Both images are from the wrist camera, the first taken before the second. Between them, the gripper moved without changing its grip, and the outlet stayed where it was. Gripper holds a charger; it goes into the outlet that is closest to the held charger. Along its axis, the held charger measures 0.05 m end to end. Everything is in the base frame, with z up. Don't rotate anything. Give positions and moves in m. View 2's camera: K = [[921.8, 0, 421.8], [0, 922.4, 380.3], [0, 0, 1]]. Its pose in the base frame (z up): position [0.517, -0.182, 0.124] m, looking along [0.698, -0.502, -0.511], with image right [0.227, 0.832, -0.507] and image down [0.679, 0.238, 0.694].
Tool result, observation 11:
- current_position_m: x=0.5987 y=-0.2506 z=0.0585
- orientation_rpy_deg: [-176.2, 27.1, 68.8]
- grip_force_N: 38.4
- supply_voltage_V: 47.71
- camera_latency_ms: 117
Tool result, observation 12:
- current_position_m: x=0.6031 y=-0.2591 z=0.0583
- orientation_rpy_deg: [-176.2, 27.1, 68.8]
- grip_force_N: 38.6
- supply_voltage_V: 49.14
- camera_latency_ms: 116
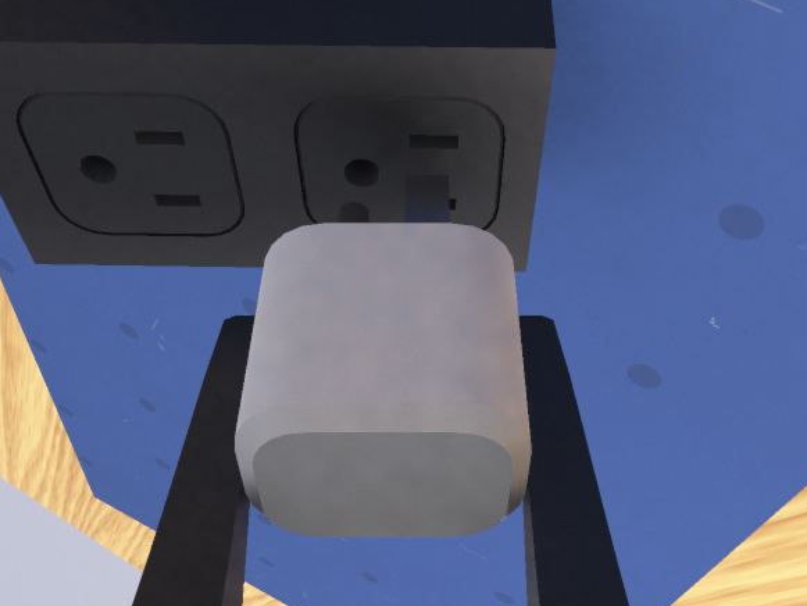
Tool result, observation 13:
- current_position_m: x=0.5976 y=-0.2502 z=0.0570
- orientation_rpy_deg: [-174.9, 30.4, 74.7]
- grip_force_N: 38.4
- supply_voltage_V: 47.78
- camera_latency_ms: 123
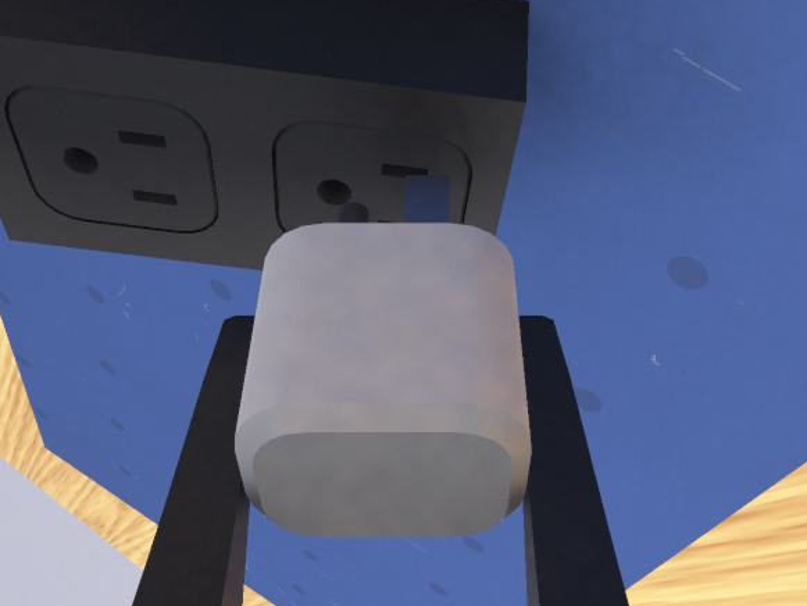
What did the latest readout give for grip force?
38.4 N
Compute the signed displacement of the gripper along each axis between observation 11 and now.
x=-0.0011 y=0.0004 z=-0.0015
